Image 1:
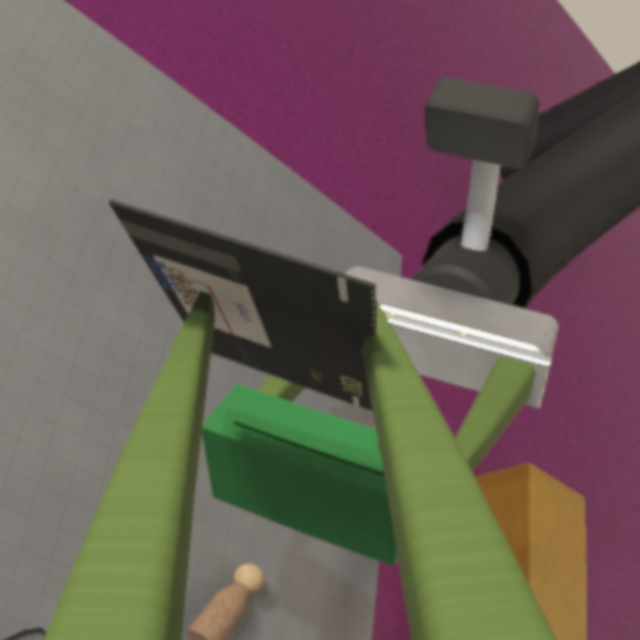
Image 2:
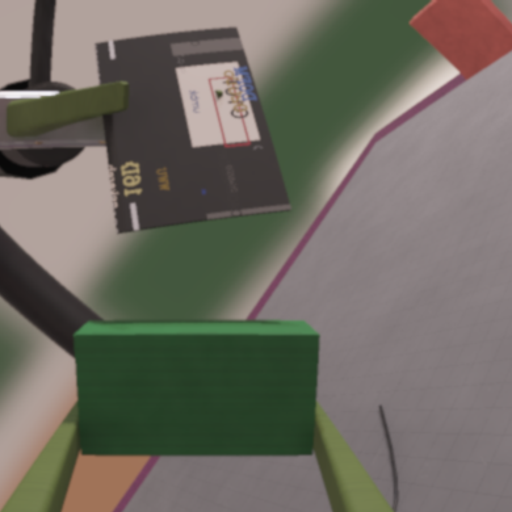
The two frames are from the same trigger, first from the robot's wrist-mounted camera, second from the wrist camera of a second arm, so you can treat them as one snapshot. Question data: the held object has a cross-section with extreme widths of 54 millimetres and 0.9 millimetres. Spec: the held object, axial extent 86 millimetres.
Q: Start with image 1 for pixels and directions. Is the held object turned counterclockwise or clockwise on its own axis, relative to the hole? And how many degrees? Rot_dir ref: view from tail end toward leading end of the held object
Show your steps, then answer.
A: Across its leading end, its midline runs from [206, 350] to [373, 410]
Matched to the hole, that would run from [208, 346] to [371, 414]
So it's rolled about 3° counterclockwise
Final answer: 3° counterclockwise
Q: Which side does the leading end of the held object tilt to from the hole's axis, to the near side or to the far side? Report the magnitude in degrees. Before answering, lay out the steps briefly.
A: If it were straight, the held object would be seen about 47° from end-on
It's seen about 18° from end-on
Its tail end leans 47 - 18 = 29° to the near side, so its leading end points to the far side
Final answer: 29° to the far side
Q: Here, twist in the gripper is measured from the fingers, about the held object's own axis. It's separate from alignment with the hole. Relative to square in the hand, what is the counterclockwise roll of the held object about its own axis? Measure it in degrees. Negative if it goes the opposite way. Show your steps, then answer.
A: Across its leading end, its midline runs from [206, 350] to [373, 410]
Square in the fingers, that would run from [198, 384] to [378, 374]
So it's rolled about 24° clockwise
Final answer: -24
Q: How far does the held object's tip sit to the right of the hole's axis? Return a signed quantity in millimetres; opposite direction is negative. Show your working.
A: Leading end at [287, 379], hole at [309, 449]
Gap along the axis ≈ 30.9 mm
Pushed straight in, it lands at [292, 453]
Its miss has a component of 18.1 px left
Scale that way ≈ 3.24 px/mm
Offset = 18.1 / 3.24 = 5.6 mm
Final answer: -5.6
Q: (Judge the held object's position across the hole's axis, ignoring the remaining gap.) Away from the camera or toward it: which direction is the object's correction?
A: Away from the camera.
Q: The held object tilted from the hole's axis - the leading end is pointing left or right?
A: Right
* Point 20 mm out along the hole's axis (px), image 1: [308, 403]
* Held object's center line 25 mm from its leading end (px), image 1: [276, 350]
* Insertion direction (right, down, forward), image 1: [0.02, 0.81, 0.58]
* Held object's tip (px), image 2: [205, 220]
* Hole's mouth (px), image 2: [191, 322]
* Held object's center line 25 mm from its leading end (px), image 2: [191, 155]
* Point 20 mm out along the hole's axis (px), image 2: [190, 256]
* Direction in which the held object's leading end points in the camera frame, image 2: [0.16, 0.96, -0.21]
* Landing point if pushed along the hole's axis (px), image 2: [205, 320]
